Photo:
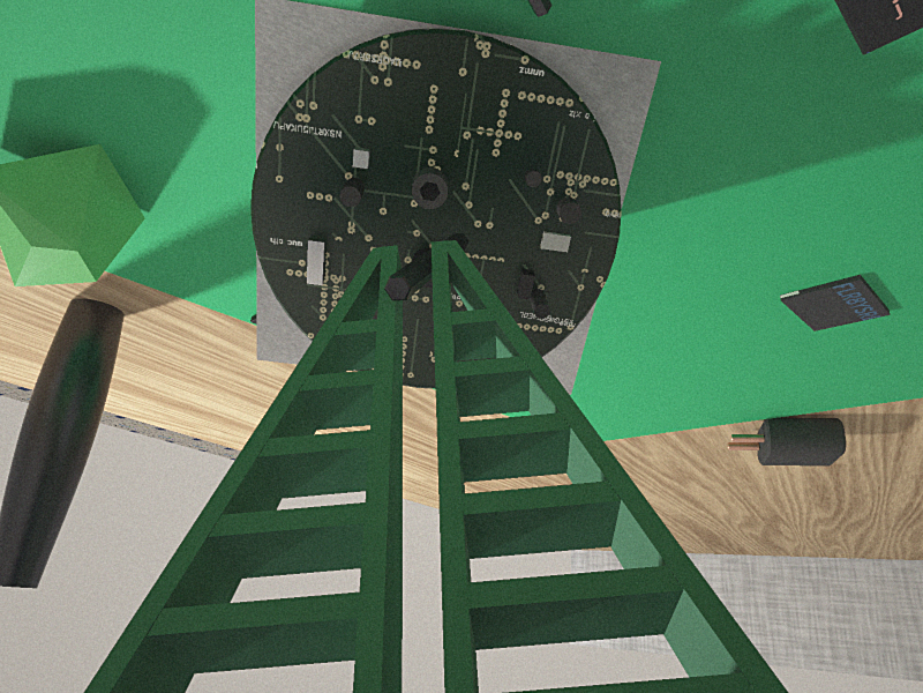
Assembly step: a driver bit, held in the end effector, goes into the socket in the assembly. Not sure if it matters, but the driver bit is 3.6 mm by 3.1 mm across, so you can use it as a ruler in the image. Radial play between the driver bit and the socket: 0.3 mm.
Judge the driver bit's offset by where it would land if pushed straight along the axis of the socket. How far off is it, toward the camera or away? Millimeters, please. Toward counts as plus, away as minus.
-5.5 mm
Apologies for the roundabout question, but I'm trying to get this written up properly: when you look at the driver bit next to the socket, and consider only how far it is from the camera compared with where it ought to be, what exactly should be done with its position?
Move it closer to the camera
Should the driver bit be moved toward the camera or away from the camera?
toward the camera
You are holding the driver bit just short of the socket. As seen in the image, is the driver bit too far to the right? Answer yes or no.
Yes
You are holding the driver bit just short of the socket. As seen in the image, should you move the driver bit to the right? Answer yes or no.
No
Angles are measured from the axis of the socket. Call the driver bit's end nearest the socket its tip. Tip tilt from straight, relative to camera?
11° away from the camera.
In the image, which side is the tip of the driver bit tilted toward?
Right
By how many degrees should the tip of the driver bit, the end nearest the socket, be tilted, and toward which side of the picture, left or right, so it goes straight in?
12° to the left
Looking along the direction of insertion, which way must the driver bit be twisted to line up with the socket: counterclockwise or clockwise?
clockwise
